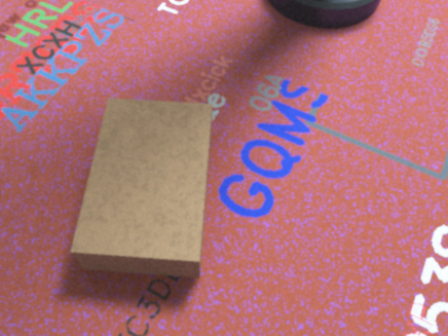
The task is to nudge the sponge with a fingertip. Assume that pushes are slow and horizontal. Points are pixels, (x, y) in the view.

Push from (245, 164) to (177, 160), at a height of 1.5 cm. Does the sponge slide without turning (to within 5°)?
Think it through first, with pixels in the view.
In the view, it goes mostly left.
The center of mass is at (151, 182).
The push's line passes above the center of mass.
Pushing left, above the center of mass, turns it counterclockwise.
Answer: No.
